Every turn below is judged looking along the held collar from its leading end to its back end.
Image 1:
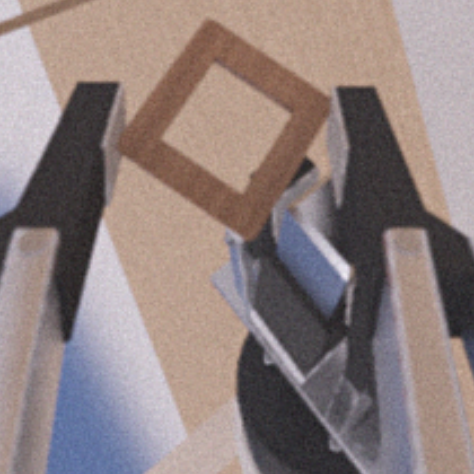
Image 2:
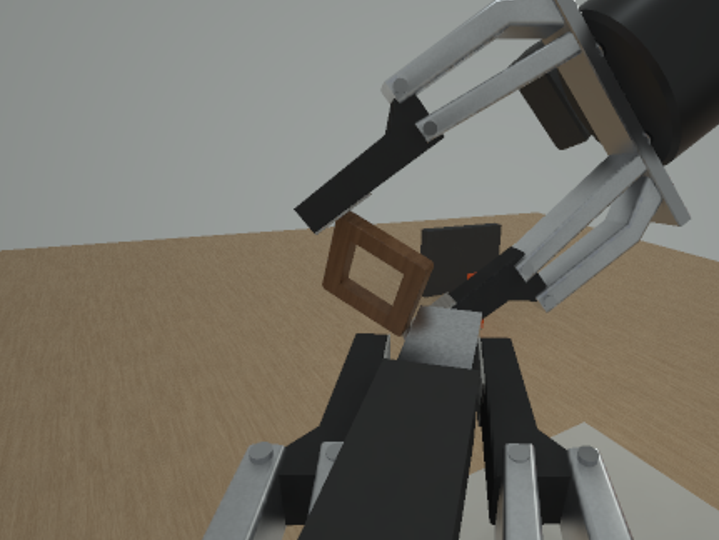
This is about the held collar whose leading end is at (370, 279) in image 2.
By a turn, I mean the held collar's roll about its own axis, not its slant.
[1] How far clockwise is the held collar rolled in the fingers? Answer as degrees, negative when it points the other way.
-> -32

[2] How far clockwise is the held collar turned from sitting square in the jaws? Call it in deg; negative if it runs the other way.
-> -32
